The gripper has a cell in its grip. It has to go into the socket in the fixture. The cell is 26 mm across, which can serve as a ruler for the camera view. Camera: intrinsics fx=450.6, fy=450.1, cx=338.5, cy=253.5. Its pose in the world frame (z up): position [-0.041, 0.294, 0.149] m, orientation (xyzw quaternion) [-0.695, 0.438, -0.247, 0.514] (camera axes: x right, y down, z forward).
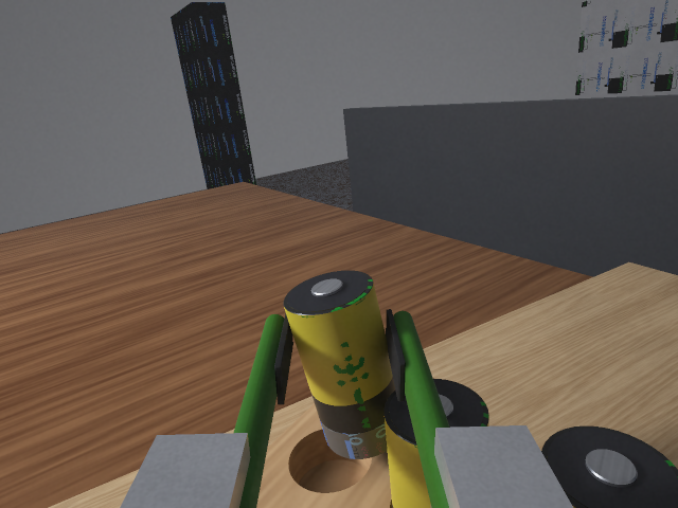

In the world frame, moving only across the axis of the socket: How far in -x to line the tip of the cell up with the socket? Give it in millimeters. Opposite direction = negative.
6
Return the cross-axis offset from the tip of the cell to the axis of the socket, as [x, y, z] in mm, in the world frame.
[-6.1, 11.0, 0.0]
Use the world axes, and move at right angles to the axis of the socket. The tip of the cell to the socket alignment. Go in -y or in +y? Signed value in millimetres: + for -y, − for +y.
-11
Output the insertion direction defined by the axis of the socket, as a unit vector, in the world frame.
[0.00, 0.00, -1.00]
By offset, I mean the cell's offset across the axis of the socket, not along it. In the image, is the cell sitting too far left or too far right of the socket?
Right
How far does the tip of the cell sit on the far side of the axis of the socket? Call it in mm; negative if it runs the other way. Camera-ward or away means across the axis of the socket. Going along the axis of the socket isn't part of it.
-1
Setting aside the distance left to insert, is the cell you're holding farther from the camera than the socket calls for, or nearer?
Nearer
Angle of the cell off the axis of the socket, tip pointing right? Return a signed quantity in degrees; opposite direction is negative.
7
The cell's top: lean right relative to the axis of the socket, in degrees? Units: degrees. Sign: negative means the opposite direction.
-7
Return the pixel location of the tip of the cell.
[365, 427]
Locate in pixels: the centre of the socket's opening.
[330, 457]
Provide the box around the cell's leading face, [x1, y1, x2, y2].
[325, 399, 405, 460]
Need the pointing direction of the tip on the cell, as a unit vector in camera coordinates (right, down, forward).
[0.23, 0.91, 0.35]
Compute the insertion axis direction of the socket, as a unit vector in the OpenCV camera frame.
[0.11, 0.93, 0.35]
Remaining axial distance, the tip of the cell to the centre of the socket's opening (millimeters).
11 mm
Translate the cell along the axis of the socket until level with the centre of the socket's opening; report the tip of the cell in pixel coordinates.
[368, 454]
